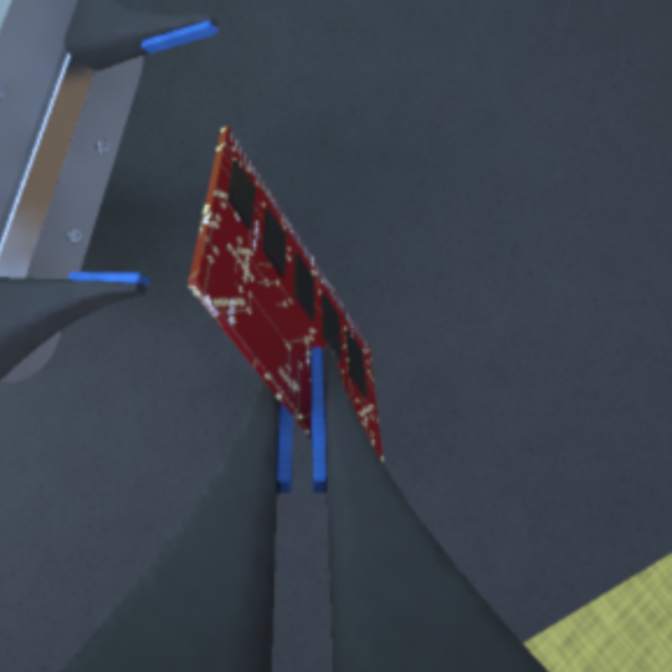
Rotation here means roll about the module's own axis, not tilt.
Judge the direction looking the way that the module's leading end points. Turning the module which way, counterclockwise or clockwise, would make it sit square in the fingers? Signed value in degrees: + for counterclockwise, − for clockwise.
-27
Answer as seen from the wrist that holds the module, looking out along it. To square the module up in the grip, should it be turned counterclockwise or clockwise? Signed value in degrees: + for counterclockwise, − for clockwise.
-27
